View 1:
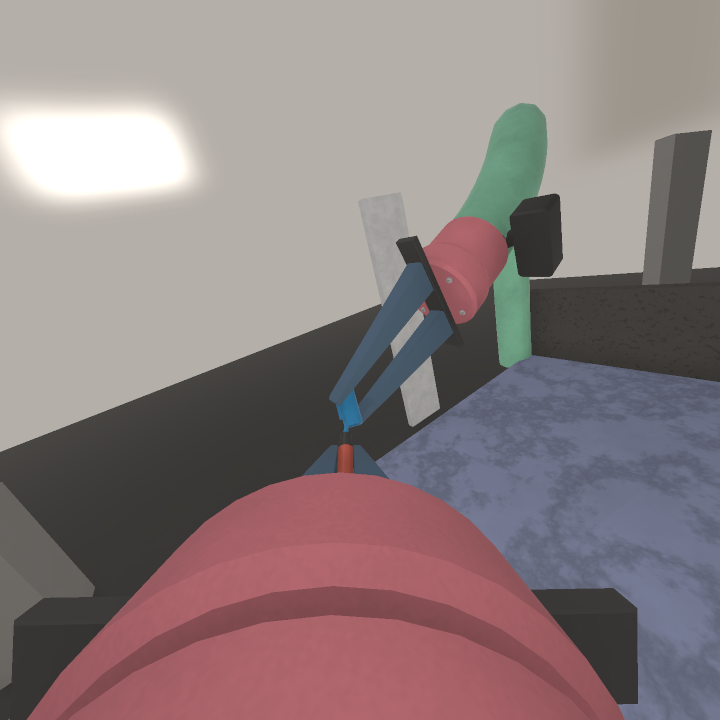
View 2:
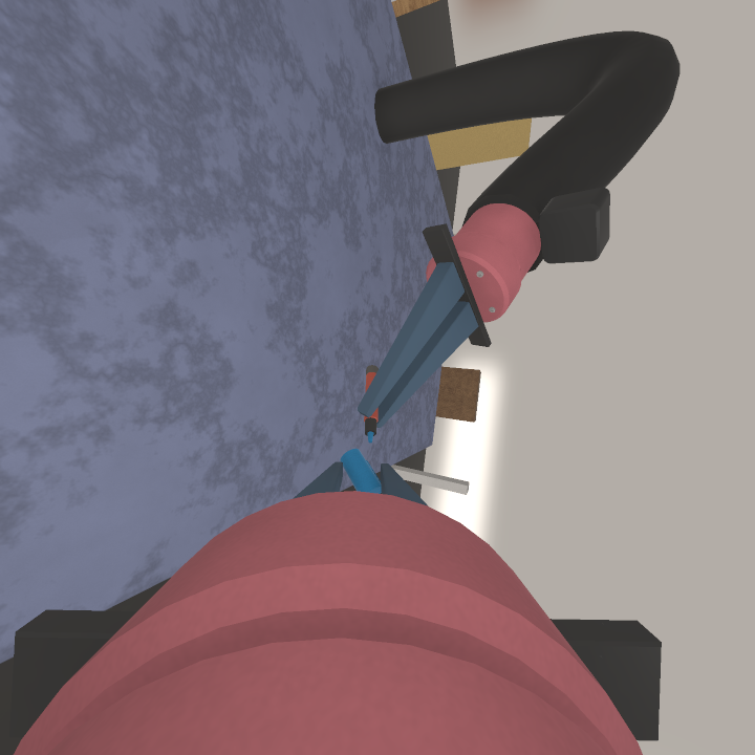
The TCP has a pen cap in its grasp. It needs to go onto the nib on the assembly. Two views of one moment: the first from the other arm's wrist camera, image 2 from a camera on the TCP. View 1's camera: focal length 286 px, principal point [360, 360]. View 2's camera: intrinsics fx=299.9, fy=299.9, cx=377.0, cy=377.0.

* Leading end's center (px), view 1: [353, 425]
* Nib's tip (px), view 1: [346, 426]
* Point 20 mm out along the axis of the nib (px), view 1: [346, 404]
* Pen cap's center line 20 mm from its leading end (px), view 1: [347, 399]
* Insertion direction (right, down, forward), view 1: [0.02, 0.65, -0.76]
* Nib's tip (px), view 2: [370, 441]
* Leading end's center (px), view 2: [349, 455]
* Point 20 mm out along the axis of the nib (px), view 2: [369, 471]
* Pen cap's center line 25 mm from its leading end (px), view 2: [370, 489]
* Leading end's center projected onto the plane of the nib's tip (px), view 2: [350, 442]
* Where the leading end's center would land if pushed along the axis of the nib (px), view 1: [353, 436]
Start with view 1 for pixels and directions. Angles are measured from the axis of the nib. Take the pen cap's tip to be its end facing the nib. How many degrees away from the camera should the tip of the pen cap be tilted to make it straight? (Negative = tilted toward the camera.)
-28°
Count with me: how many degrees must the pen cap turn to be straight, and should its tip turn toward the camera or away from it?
28 degrees, toward the camera.
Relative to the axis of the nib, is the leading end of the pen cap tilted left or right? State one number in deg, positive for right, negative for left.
15
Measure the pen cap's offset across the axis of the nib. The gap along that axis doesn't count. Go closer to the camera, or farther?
Closer.
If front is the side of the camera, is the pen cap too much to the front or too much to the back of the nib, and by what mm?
Too much to the back, 11 mm.
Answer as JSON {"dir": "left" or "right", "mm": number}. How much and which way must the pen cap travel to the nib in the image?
{"dir": "left", "mm": 5}
